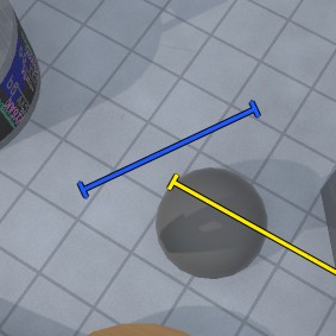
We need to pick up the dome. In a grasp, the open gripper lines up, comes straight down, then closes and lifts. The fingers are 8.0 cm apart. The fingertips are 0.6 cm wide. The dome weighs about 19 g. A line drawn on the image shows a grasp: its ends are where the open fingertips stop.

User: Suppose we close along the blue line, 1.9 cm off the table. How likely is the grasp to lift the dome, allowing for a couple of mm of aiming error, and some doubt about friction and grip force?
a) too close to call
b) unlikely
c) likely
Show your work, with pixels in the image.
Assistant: Open fingertips: (82, 189) and (254, 109)
Way in: clear.
Between the pads: nothing. They close 1.3 cm to the side of it.
Answer: b
